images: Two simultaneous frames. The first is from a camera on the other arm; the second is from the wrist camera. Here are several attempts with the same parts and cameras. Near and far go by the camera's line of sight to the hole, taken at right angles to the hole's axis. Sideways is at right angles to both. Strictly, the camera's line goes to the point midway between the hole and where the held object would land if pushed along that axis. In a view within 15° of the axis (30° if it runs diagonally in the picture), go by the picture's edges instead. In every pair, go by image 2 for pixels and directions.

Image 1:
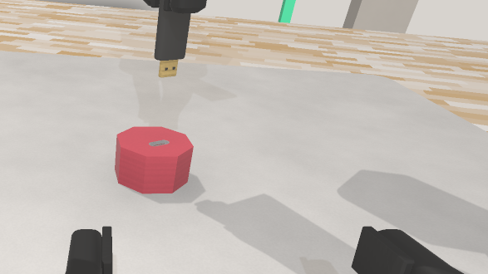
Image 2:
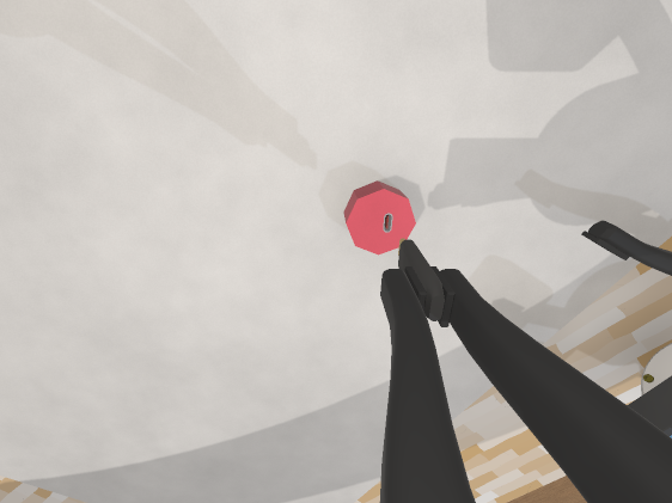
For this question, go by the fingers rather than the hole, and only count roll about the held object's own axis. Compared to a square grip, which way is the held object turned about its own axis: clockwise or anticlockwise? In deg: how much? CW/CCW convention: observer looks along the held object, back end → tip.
0°
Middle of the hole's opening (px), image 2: (387, 223)
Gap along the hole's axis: 29.4 mm

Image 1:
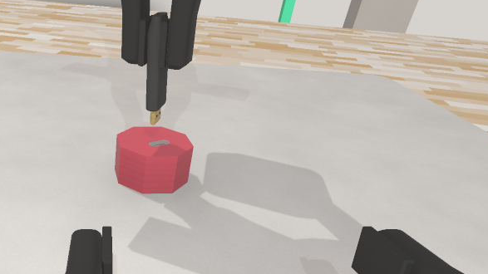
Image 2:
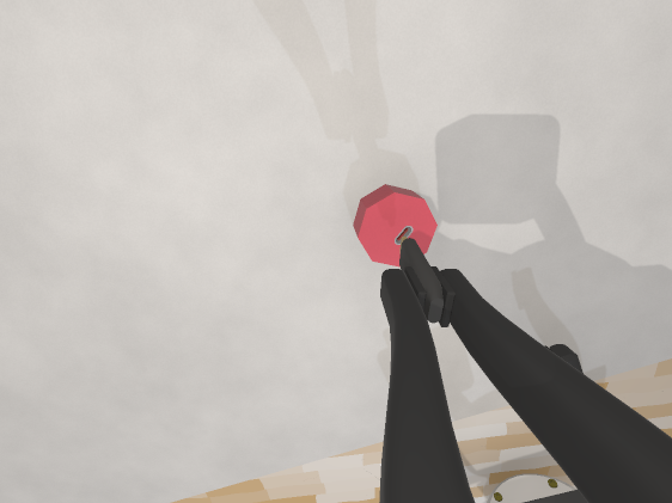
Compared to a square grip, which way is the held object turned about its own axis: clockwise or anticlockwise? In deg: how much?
0°
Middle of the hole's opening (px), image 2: (403, 235)
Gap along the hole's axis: 9.9 mm

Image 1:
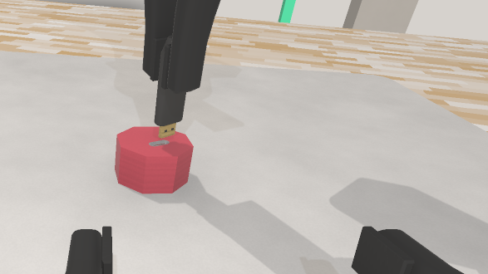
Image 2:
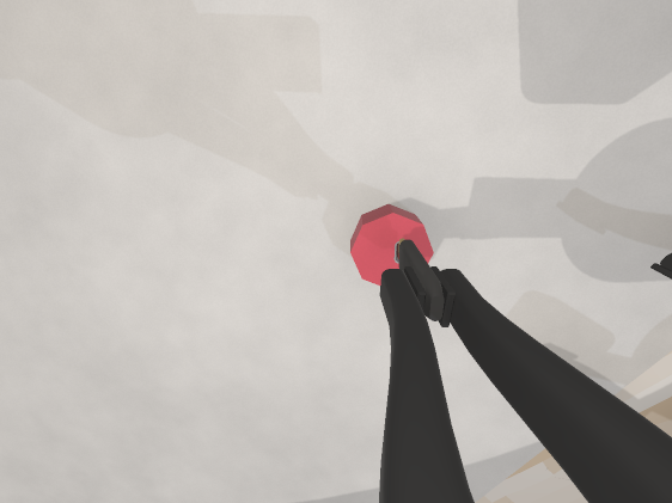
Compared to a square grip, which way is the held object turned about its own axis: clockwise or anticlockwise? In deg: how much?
3° anticlockwise
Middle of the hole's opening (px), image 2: (399, 252)
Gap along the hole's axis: 3.2 mm

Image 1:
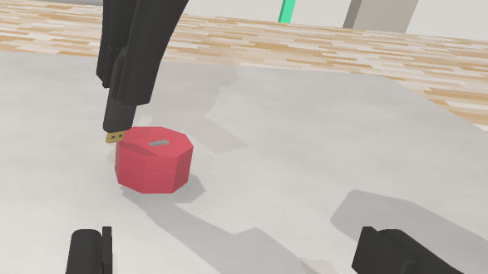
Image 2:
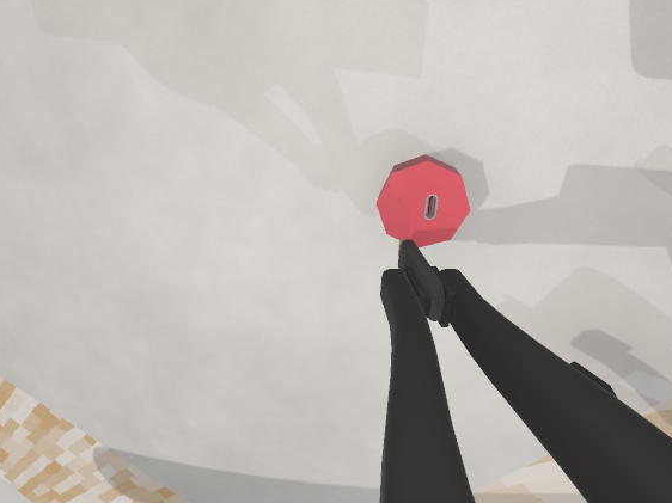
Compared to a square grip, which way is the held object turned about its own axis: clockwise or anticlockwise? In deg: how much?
1° clockwise
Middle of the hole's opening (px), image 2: (431, 207)
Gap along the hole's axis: 0.4 mm
